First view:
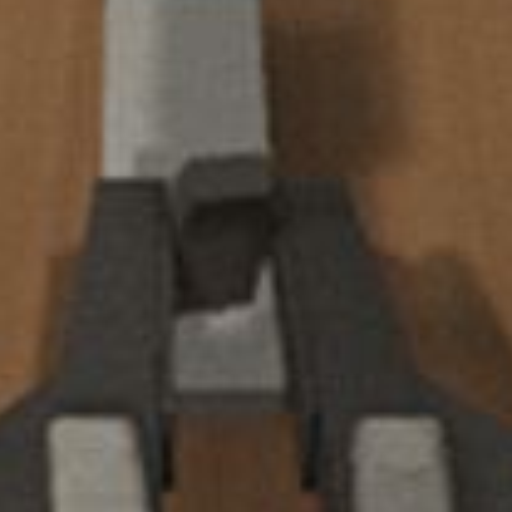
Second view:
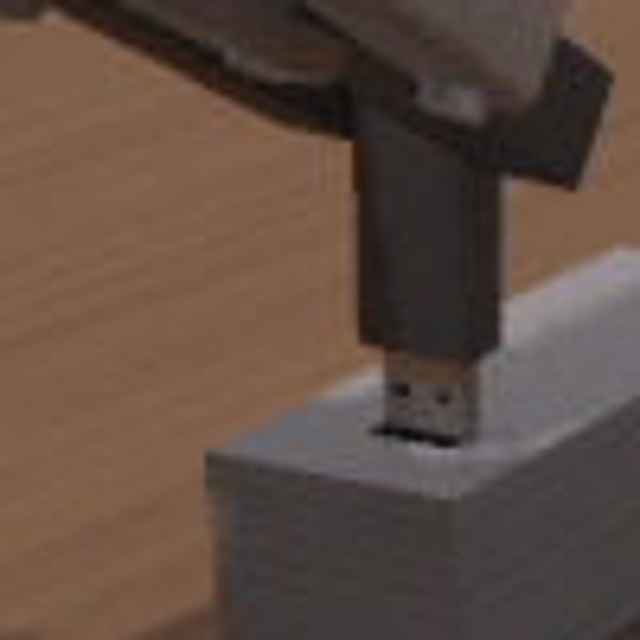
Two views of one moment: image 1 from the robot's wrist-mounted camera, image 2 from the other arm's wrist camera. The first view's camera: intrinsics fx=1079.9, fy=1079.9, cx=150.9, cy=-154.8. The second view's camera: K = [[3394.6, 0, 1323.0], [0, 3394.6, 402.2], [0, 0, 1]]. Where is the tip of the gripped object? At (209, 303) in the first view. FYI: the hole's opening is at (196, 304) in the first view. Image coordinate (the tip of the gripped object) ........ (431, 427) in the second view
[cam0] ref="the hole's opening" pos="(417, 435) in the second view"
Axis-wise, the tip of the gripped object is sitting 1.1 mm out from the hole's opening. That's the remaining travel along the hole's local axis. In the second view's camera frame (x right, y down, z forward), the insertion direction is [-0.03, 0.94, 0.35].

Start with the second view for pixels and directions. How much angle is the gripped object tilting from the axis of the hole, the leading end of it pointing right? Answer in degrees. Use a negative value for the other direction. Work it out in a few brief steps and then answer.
Leading end at (431, 427)
20 mm back along its center line: (428, 190)
If it were straight, that would be at (416, 187)
The difference has a component of 11.1 px right
At about 13.25 px/mm, that's 11.1 / 13.25 = 0.8 mm
Its upper end leans asin(0.8 / 20) = 2° that way, so its leading end points left
So: -2
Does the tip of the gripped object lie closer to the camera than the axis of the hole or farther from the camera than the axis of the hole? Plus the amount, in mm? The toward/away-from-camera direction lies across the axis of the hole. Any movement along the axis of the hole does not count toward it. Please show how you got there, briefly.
The second view: leading end at (431, 427), hole at (417, 435)
The first view: leading end at (209, 303), hole at (196, 304)
Let g be the gap along the axis, d the offset away from the second view's camera, and s the offset to the right in the second view
s ≈ 1.2 mm
In the second view it looks 0.6 mm out along the axis: 0.94 g + 0.35 d = 0.6
In the first view it looks 0.0 mm out along the axis: 0.27 g + 0.79 d + 0.55 s = 0.0
Solving: g = 1.1 mm, d = -1.2 mm
So: 1.2 mm closer
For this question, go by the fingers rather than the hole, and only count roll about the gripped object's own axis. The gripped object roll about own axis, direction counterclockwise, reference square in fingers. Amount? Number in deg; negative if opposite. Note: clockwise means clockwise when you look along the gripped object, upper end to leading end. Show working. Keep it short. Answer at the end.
Across its leading end, its midline runs from (386, 418) to (477, 436)
Square in the fingers, that would run from (389, 416) to (474, 438)
So it's rolled about 6° counterclockwise
So: +6
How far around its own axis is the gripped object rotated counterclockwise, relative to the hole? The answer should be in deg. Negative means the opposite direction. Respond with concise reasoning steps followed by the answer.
Across its leading end, its midline runs from (386, 418) to (477, 436)
Matched to the hole, that would run from (389, 416) to (474, 438)
So it's rolled about 6° counterclockwise
So: +6
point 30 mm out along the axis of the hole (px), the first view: (191, 225)
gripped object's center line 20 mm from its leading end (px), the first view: (216, 253)
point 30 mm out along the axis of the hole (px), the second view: (394, 73)
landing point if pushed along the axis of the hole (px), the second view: (432, 440)
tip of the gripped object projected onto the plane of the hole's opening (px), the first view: (209, 306)
